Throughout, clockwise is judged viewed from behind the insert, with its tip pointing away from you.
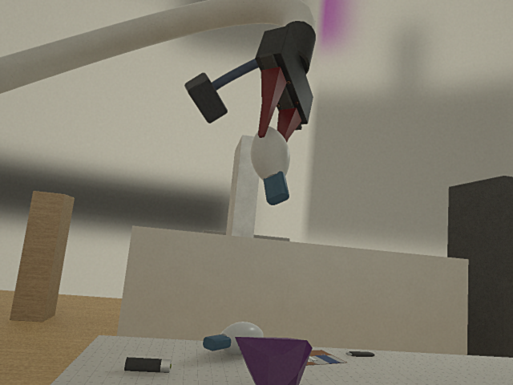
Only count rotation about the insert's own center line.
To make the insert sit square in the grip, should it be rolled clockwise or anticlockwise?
anticlockwise
